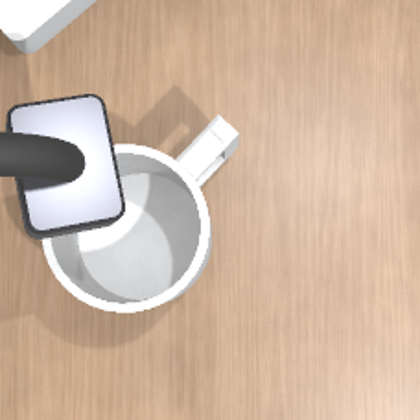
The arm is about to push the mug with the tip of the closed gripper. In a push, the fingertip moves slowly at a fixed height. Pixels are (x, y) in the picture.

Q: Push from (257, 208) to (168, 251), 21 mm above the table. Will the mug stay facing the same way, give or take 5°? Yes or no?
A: No
